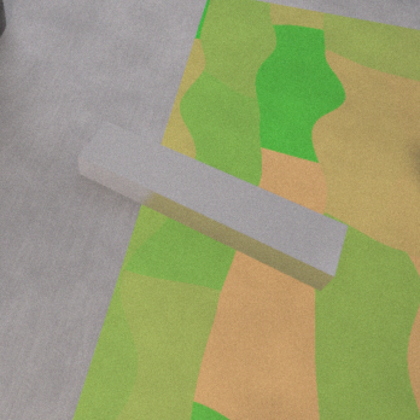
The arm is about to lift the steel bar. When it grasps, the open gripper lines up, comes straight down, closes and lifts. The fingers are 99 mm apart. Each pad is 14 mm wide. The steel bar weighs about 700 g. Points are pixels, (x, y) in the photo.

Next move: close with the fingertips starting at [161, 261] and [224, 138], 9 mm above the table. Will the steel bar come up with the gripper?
Yes
